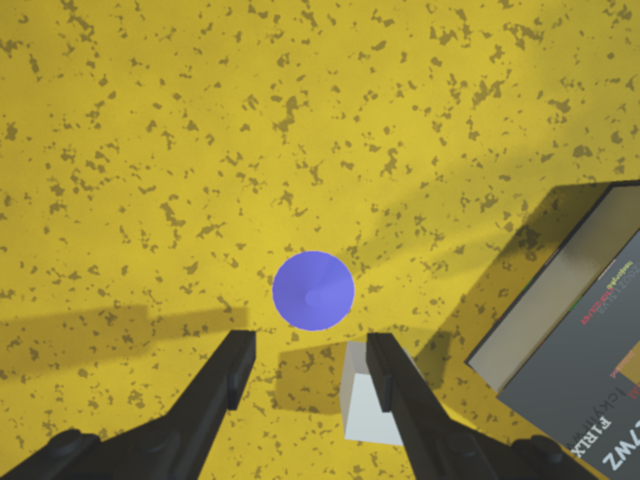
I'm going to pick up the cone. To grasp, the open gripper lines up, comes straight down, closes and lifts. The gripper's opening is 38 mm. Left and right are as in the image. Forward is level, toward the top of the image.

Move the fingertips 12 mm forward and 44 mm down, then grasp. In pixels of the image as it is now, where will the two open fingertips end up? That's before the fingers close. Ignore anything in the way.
(273, 279) and (351, 281)

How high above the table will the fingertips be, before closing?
8 mm

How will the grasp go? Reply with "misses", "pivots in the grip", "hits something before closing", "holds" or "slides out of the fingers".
slides out of the fingers

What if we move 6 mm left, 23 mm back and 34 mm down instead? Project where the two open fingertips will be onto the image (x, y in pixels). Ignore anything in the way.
(259, 356) and (340, 357)

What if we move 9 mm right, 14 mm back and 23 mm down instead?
(289, 350) and (377, 352)
